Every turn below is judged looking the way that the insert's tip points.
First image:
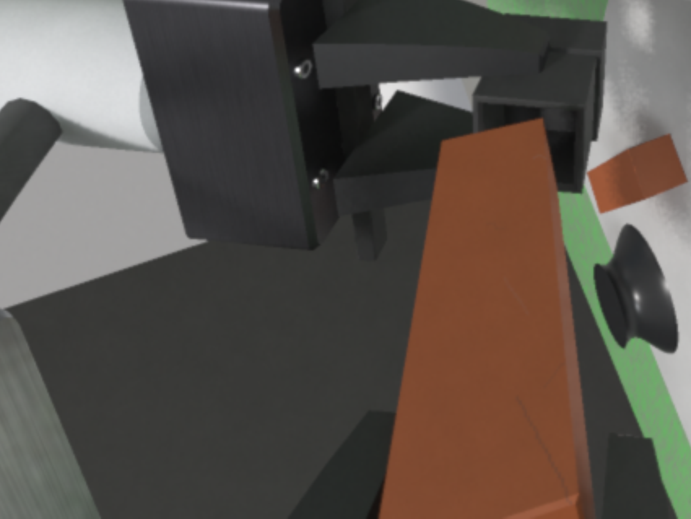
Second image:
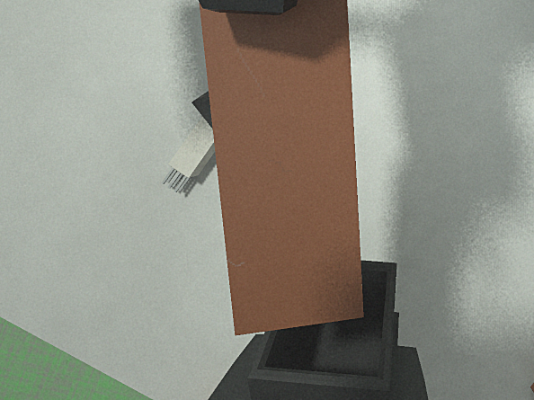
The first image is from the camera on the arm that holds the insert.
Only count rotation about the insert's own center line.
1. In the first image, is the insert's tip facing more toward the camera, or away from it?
away
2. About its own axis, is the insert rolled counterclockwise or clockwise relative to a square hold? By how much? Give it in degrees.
11° counterclockwise
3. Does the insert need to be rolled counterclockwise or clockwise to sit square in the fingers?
clockwise
